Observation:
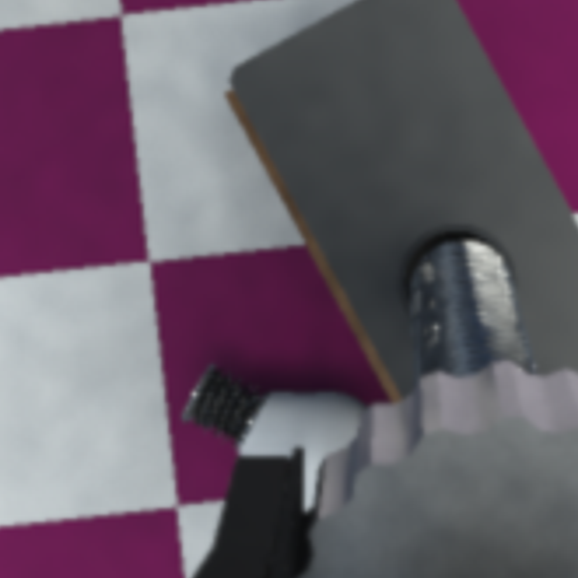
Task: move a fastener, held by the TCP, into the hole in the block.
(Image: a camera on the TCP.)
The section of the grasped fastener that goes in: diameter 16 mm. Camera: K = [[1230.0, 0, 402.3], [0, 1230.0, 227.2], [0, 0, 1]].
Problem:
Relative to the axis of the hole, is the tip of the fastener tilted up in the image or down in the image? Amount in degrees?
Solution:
Up, 16°
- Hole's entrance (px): [457, 282]
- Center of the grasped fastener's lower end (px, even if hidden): [461, 287]
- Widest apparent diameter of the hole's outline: 104 px
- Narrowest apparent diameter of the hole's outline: 103 px
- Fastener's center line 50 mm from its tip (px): [482, 429]
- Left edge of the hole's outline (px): [405, 282]
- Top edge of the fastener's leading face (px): [461, 242]
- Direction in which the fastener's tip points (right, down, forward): [0.00, -0.28, 0.96]

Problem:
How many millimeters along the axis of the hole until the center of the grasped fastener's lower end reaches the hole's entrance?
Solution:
Hard to tell from nearly end-on: probably 2 to 23 mm. A look from the side would settle it.
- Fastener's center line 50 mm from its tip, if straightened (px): [481, 313]
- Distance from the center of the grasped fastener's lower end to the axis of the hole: 0.1 mm
